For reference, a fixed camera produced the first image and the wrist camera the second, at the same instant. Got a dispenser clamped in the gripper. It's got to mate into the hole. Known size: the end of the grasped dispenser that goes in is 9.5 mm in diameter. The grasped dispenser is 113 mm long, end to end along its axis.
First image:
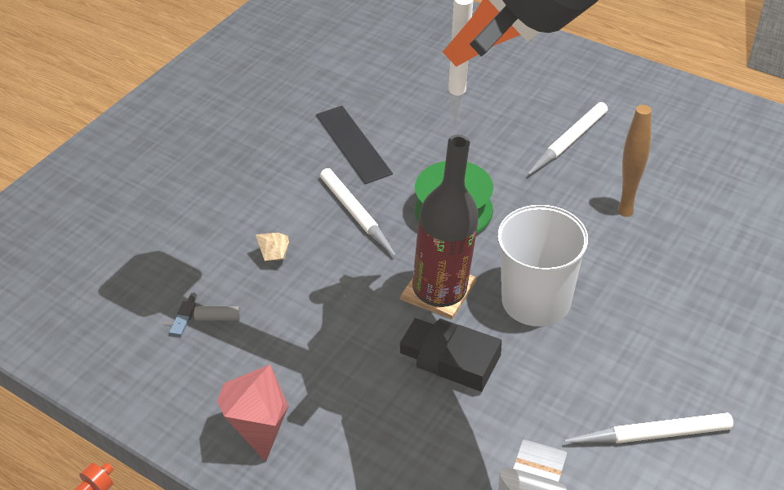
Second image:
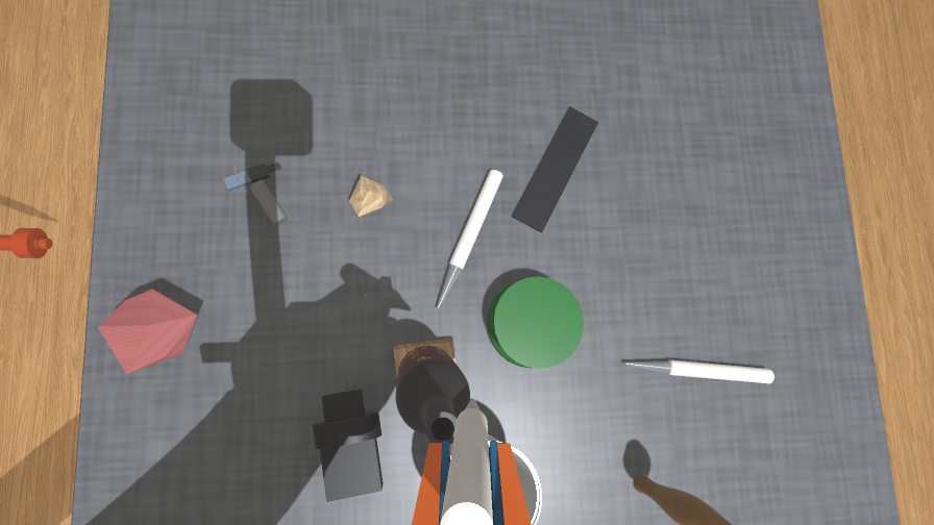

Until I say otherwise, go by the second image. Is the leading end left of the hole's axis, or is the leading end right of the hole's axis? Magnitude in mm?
right, 12.8 mm

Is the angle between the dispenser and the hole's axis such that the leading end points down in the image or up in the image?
up

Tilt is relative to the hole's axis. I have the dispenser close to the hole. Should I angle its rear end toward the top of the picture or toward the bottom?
Top

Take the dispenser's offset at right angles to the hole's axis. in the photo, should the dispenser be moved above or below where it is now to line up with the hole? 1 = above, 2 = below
2

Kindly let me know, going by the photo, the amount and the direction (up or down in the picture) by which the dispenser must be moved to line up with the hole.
Down, 11.5 mm
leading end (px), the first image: [454, 123]
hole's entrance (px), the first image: [458, 141]
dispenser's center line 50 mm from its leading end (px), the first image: [458, 72]
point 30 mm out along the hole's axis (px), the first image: [463, 107]
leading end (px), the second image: [473, 400]
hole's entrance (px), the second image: [442, 429]
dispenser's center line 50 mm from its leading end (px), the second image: [471, 437]
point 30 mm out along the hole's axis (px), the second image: [448, 450]
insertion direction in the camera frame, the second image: [-0.11, 0.06, 0.99]
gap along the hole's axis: 0.2 mm
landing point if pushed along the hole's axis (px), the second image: [473, 400]
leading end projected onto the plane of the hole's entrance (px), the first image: [454, 124]

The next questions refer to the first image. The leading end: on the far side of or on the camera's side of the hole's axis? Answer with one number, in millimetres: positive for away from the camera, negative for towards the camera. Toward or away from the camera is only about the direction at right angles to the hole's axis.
+16.7

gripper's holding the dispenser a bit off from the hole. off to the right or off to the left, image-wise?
to the left

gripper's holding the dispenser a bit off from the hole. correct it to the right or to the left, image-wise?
to the right
